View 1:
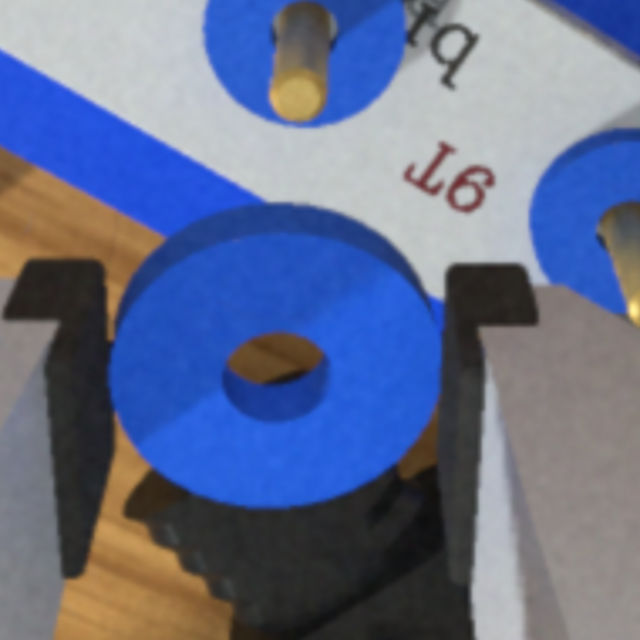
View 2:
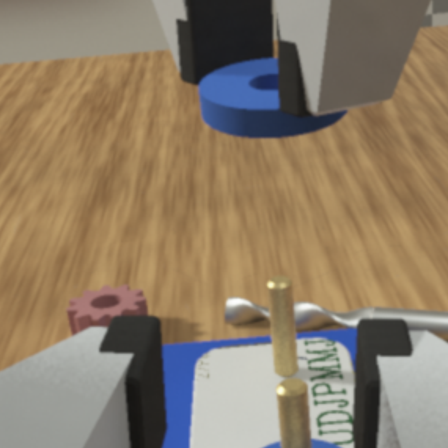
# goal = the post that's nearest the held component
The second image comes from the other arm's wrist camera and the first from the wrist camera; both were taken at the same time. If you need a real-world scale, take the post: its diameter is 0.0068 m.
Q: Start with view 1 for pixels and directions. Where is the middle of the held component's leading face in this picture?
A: (273,342)

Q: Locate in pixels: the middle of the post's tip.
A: (298,98)

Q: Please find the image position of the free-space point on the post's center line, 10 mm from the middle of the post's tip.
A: (295,131)

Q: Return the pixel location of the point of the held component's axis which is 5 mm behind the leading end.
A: (277,376)

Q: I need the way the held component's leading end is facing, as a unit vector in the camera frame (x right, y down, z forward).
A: [-0.08, -0.53, 0.84]

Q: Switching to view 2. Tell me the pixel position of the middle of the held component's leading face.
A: (275,110)

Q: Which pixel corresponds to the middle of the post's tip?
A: (291,383)

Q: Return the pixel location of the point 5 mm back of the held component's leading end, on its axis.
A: (273,83)

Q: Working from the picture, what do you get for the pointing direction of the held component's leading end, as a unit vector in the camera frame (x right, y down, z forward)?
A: [0.05, 0.82, 0.57]

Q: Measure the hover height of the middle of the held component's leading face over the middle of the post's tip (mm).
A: 57 mm

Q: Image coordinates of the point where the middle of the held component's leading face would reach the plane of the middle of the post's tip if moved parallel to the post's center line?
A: (295,382)

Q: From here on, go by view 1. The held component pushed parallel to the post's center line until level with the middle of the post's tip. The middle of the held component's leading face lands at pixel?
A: (297,90)

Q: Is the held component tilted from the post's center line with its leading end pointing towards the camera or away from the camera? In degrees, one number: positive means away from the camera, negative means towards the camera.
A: -3

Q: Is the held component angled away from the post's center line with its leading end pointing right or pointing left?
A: Left

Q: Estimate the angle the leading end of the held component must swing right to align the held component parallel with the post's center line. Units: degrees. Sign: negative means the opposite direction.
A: 6

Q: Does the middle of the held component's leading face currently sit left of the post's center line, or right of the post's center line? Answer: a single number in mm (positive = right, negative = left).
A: 0

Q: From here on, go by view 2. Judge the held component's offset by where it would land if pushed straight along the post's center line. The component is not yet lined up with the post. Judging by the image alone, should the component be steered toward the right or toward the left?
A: Toward the left

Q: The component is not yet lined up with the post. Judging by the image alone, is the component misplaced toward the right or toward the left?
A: Toward the right
